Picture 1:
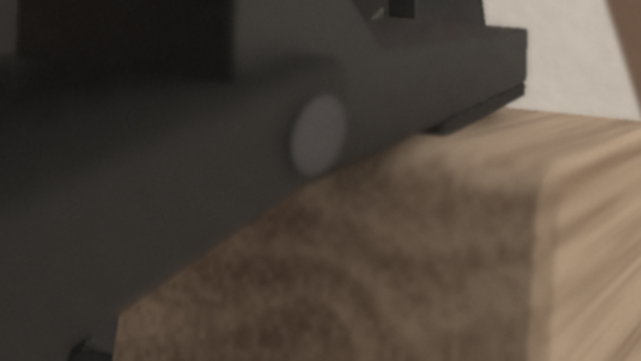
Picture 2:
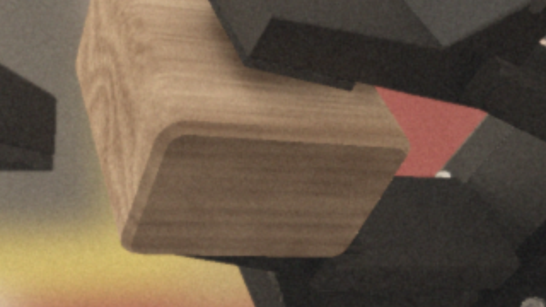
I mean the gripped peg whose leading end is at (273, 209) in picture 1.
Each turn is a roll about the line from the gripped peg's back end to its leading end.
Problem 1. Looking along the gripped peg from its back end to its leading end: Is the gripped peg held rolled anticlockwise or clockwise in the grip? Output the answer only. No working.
Clockwise

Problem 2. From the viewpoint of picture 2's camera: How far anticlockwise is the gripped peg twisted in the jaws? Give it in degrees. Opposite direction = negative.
8.8
